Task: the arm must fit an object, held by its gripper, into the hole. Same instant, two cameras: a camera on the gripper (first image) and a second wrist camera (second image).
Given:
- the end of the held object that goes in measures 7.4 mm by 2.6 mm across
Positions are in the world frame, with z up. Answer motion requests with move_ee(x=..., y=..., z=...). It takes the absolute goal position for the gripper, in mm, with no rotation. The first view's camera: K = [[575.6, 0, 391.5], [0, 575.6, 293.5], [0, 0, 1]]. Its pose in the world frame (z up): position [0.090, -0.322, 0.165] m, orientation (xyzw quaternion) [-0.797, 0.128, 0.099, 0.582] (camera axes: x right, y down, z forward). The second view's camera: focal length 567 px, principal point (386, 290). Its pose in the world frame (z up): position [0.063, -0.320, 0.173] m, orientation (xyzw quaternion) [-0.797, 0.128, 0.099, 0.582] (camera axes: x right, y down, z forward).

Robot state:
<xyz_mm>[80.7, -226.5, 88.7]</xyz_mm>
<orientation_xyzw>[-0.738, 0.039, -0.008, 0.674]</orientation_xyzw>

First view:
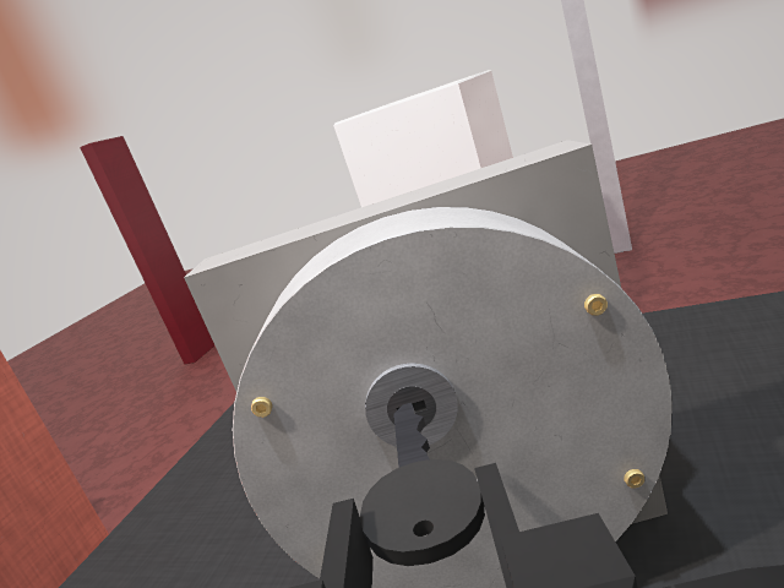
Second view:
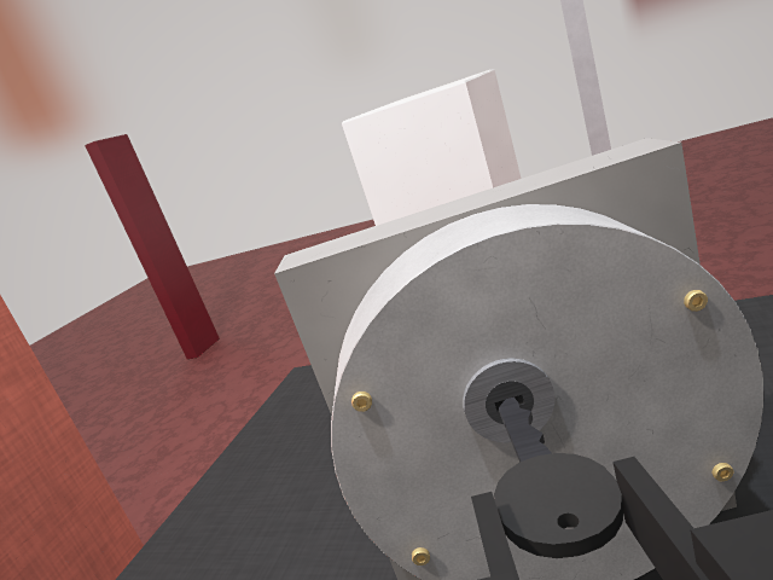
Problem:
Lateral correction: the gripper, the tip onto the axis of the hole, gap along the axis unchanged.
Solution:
move_ee(x=80.8, y=-226.5, z=85.1)
